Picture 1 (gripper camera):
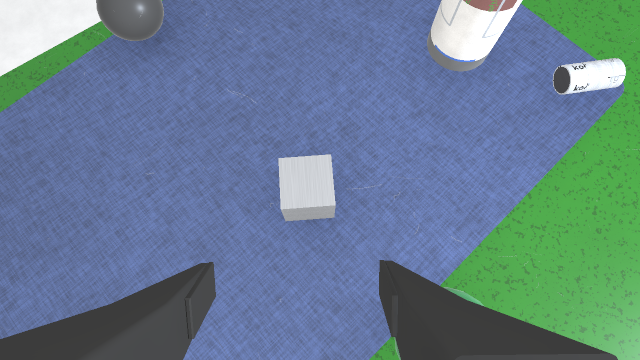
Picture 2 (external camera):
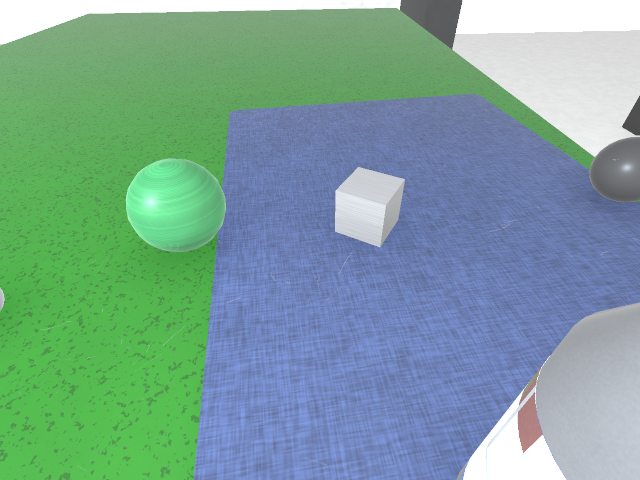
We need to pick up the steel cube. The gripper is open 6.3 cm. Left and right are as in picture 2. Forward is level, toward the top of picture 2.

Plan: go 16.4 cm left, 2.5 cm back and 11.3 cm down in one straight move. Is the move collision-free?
Yes
